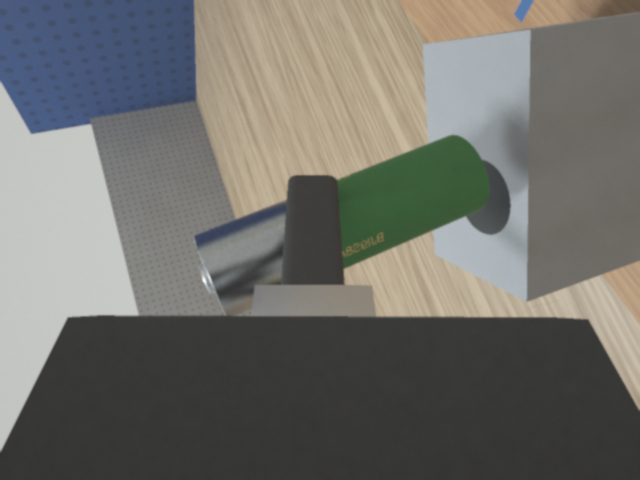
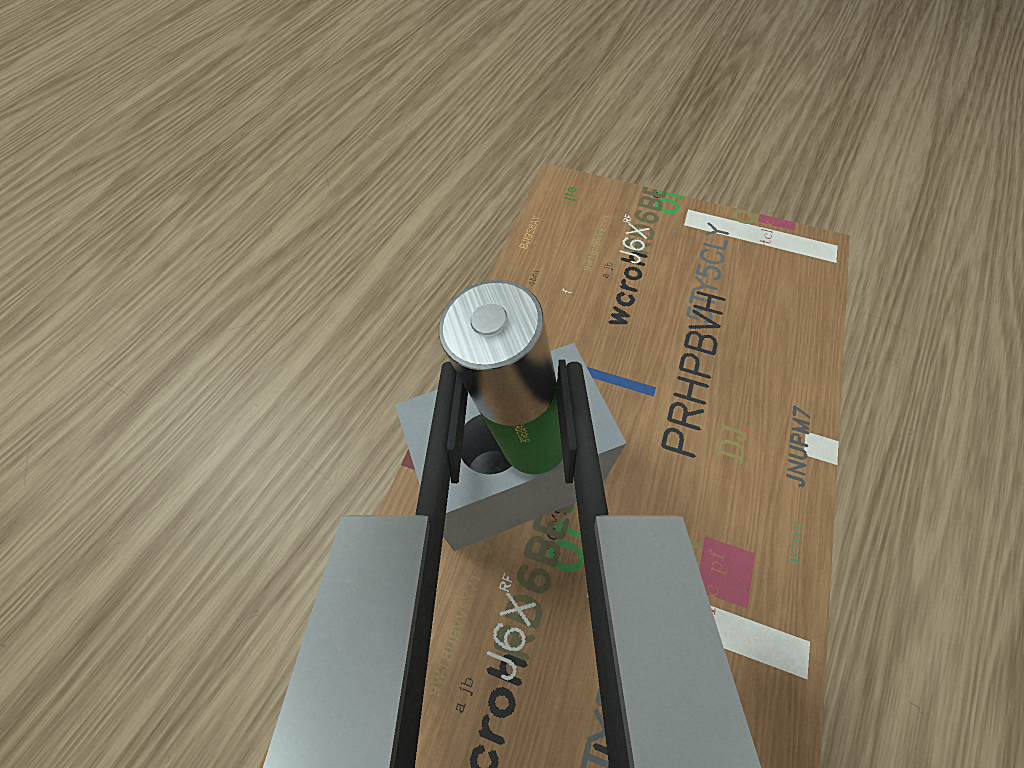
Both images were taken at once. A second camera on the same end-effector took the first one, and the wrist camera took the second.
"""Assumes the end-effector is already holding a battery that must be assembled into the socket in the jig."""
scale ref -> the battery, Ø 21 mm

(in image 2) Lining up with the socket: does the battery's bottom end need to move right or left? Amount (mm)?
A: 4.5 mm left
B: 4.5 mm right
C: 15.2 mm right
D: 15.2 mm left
D

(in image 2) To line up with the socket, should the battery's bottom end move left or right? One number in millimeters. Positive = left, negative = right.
15.2

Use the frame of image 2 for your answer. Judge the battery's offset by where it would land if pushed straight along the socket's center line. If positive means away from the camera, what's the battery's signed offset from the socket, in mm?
-5.5 mm

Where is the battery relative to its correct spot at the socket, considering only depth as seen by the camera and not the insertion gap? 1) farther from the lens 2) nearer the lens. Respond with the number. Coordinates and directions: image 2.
2

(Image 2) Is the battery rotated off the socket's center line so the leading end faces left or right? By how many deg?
right, 9.6°
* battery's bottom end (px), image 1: (464, 173)
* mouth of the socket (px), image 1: (482, 197)
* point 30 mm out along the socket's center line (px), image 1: (394, 221)
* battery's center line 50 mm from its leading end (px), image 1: (288, 245)
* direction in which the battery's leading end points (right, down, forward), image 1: [0.91, -0.38, 0.19]
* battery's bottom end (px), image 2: (535, 442)
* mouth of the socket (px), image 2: (490, 442)
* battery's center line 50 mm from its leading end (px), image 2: (507, 369)
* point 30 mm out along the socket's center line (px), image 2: (485, 407)
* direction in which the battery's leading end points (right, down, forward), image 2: [0.17, 0.44, 0.88]
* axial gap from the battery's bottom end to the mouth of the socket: 14.4 mm
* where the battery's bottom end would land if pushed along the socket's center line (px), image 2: (533, 457)
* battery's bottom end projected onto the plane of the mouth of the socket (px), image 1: (508, 161)

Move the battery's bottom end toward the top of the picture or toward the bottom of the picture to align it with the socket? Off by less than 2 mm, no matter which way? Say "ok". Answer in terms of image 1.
down

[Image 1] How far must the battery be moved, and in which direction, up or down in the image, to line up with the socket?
7.9 mm down
